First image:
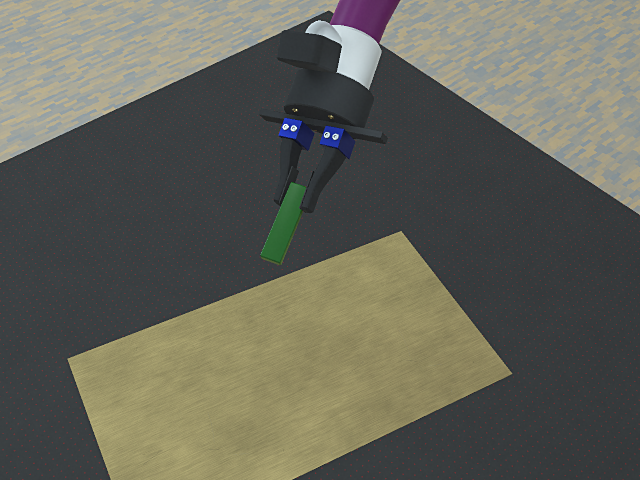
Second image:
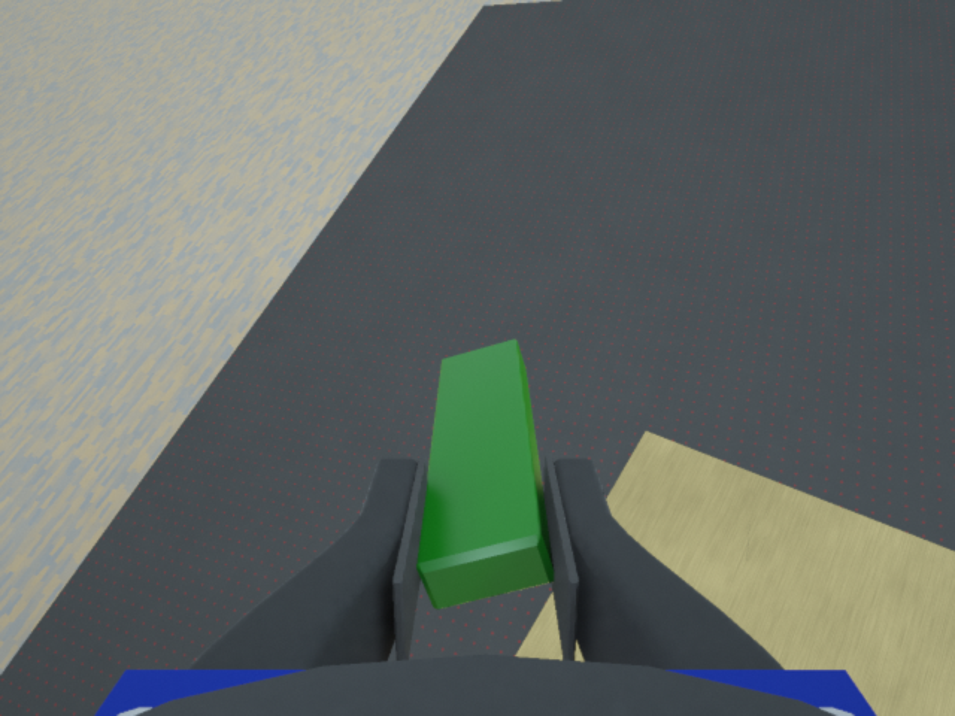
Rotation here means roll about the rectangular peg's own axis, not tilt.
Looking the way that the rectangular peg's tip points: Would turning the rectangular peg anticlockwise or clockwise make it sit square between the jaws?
clockwise
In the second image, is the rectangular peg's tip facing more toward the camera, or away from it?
away
